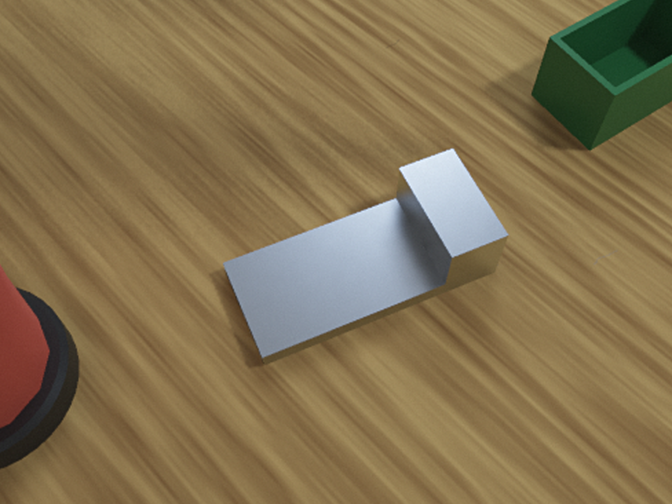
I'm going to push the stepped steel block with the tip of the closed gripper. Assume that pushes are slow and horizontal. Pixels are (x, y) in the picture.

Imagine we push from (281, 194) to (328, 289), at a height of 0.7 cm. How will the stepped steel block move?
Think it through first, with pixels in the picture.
In the picture, it goes mostly down.
The center of mass is at (394, 247). Projected to the push's height, it's at (393, 252).
The push's line passes left of the center of mass.
Pushing down, left of the center of mass, turns it counterclockwise.
Answer: It slides, and turns counterclockwise by about 30° (seen from above).
